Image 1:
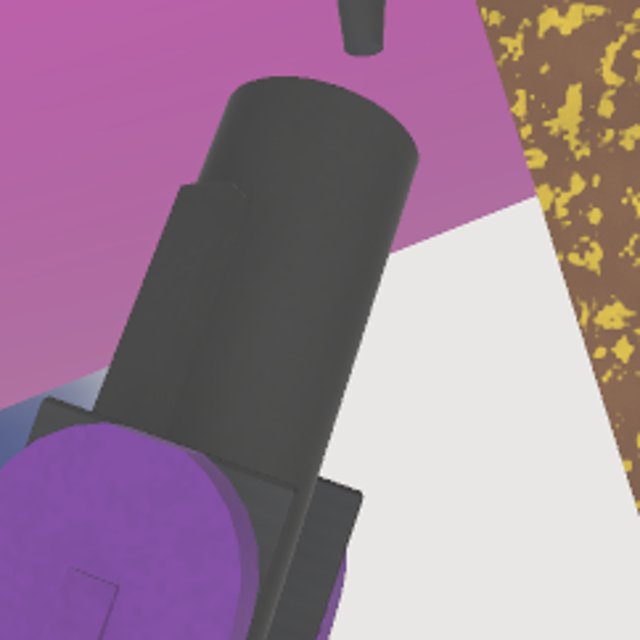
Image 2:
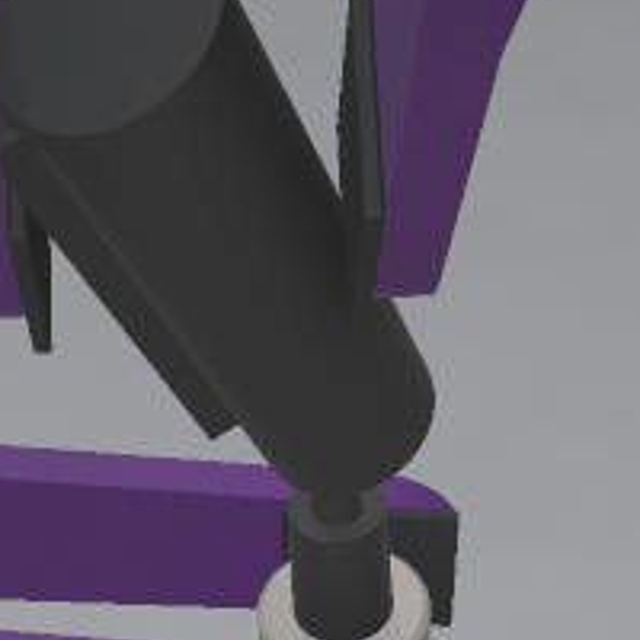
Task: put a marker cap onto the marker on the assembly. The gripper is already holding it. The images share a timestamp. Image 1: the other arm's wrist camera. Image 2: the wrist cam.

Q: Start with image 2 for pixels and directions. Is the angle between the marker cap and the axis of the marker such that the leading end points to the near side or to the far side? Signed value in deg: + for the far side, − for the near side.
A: 17
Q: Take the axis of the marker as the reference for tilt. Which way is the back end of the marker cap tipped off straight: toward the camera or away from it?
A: The back end is tipped toward the camera.
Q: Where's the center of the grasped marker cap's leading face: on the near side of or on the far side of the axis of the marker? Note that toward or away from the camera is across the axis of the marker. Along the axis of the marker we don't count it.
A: Near side
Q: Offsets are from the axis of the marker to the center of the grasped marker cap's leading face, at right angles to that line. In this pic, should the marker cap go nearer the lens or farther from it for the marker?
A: Farther
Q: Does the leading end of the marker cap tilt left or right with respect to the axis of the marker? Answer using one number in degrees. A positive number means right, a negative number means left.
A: 14
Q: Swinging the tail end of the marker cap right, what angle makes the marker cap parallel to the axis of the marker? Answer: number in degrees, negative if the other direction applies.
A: 14
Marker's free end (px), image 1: (363, 49)
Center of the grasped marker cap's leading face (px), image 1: (323, 132)
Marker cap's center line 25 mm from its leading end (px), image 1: (213, 440)
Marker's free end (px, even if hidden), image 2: (332, 434)
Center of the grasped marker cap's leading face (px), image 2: (345, 413)
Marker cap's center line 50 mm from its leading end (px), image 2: (111, 37)
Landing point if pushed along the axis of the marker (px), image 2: (348, 462)
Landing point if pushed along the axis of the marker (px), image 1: (320, 60)
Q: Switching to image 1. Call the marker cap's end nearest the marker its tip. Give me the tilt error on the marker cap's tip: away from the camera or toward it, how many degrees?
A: Away from the camera, 12°
